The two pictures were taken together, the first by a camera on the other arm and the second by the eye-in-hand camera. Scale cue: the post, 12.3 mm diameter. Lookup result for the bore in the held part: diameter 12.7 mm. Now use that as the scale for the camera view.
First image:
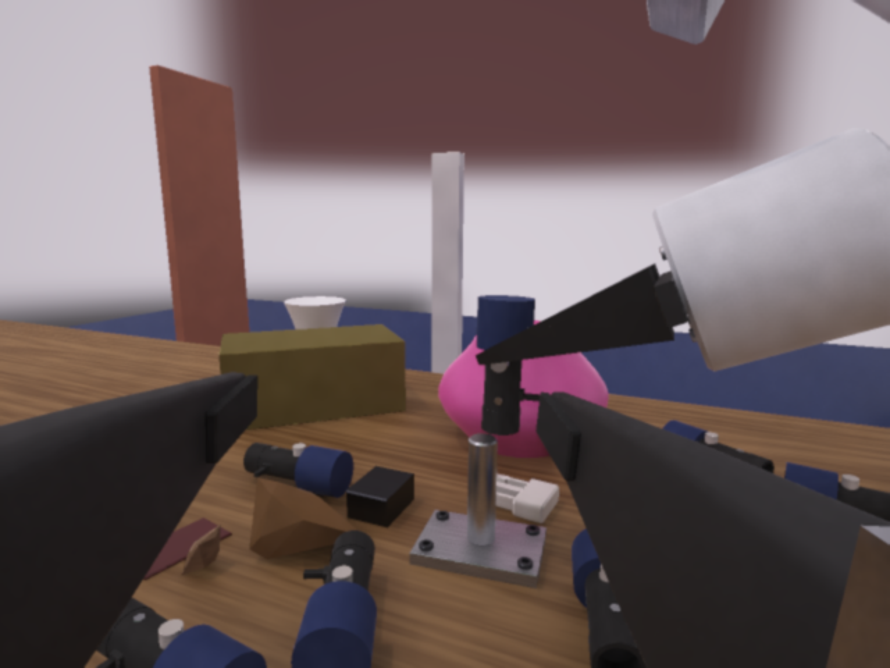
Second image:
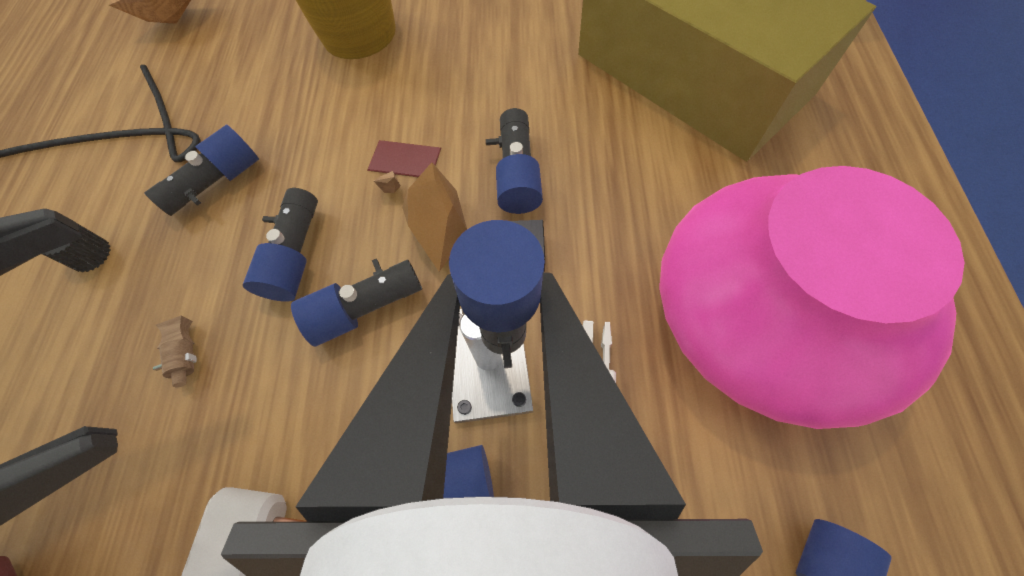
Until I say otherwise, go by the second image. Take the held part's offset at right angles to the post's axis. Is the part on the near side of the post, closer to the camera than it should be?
Yes

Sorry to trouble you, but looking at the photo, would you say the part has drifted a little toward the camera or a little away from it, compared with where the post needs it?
toward

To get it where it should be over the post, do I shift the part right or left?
left

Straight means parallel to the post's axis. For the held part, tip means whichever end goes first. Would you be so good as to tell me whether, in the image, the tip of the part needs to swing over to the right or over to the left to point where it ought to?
It needs to swing 2° over to the right.

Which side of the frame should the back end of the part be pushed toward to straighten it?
Left
